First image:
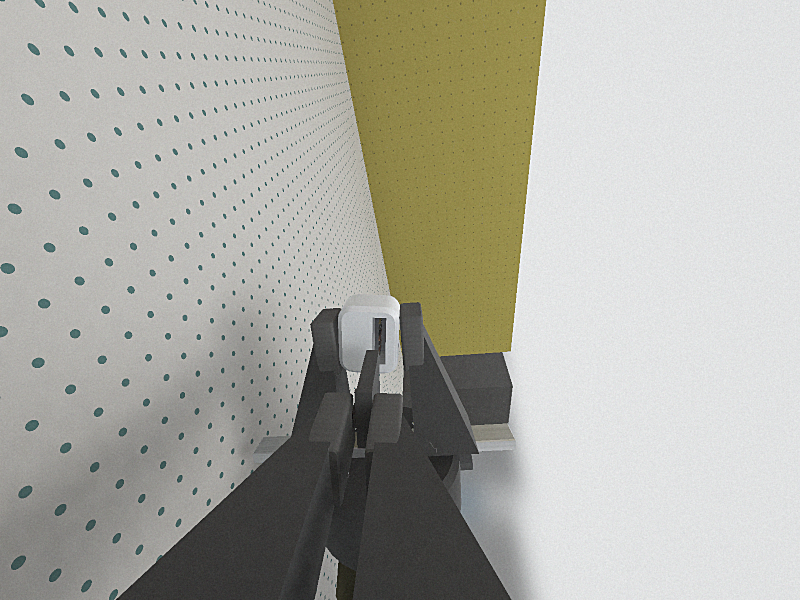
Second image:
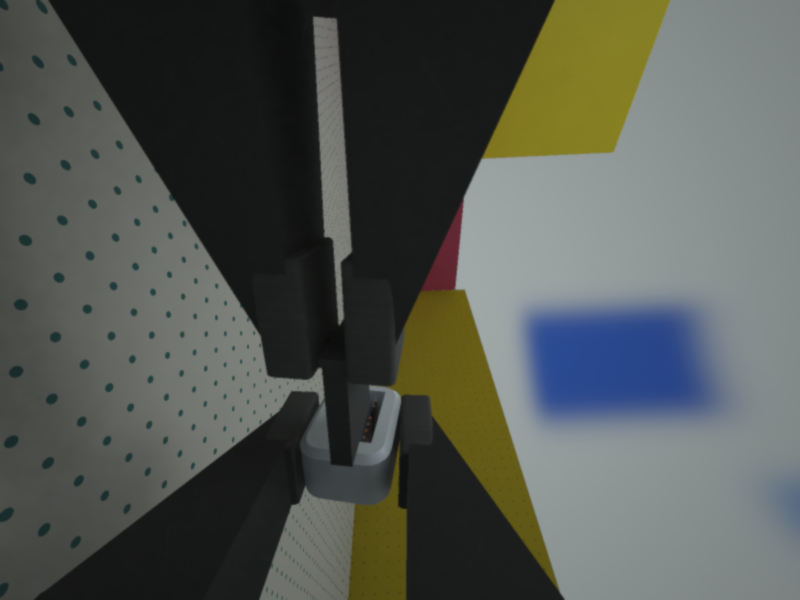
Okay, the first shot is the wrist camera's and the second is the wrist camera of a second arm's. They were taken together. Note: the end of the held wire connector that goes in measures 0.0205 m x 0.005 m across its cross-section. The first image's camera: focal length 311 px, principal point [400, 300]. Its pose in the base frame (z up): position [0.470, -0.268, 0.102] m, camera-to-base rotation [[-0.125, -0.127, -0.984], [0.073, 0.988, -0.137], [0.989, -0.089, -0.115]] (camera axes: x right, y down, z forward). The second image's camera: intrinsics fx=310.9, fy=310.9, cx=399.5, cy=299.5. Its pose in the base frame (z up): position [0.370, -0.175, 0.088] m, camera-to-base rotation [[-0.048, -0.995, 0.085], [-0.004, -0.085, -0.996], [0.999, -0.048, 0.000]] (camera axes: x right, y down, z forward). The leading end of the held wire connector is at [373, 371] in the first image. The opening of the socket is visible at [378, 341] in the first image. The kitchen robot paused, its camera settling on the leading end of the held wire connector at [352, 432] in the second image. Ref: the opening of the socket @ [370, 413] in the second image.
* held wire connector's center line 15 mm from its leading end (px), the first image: [369, 394]
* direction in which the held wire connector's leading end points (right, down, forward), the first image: [0.02, -0.33, 0.94]
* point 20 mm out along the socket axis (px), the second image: [368, 355]
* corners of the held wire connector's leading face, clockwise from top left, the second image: [352, 404], [370, 405], [352, 468], [330, 465]
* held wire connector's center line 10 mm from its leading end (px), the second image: [351, 400]
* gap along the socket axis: 4.2 mm
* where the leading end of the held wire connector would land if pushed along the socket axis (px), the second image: [353, 444]
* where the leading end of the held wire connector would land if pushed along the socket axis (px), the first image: [374, 366]

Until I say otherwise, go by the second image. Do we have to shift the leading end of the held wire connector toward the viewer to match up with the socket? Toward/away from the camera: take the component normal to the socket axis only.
no

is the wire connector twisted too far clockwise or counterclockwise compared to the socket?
counterclockwise

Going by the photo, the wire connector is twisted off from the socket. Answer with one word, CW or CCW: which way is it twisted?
CCW
